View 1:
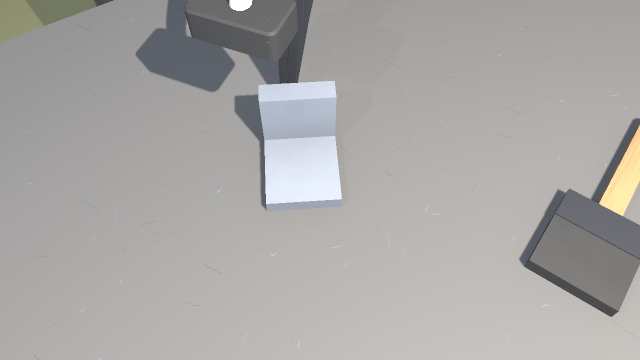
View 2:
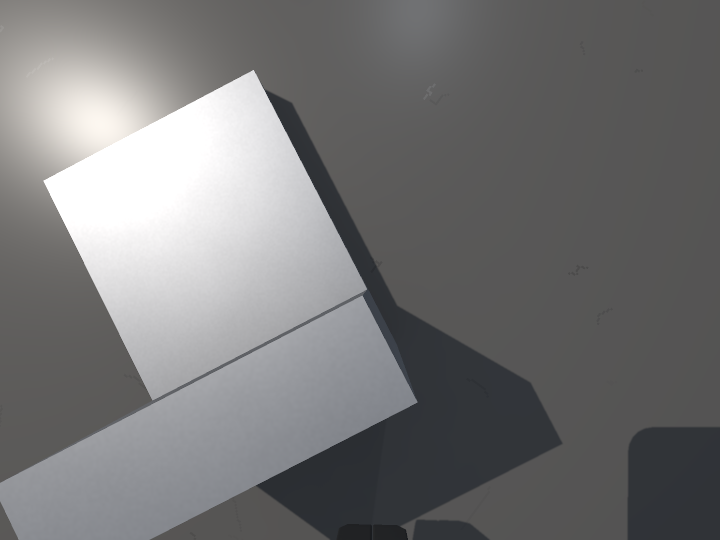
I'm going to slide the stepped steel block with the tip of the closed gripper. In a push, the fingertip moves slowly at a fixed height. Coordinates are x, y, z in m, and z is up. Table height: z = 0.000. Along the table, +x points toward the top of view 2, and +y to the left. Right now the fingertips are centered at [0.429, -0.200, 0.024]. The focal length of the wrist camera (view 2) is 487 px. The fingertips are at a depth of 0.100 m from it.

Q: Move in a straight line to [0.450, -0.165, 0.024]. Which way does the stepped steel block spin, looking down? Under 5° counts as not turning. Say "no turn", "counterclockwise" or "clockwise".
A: clockwise
